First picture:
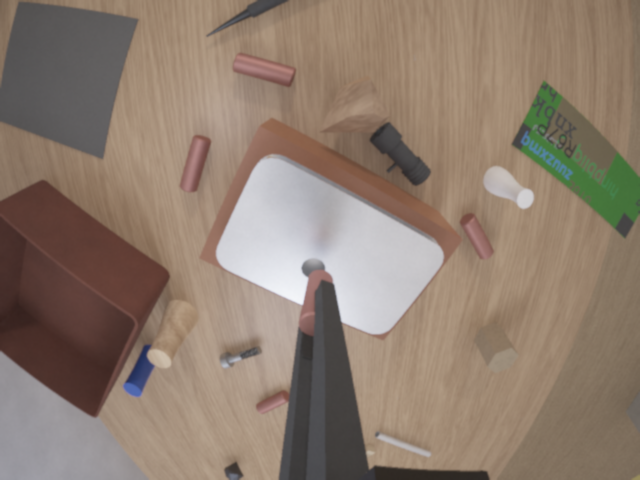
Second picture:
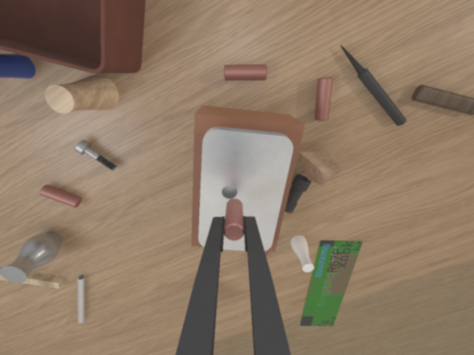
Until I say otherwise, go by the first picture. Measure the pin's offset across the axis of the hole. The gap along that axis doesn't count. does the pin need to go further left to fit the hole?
yes

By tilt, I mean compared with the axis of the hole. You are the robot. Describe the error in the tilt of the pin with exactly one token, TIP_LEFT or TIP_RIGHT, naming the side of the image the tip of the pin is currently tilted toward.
TIP_RIGHT

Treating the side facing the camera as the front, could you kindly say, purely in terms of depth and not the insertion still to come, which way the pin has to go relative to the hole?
Toward the back
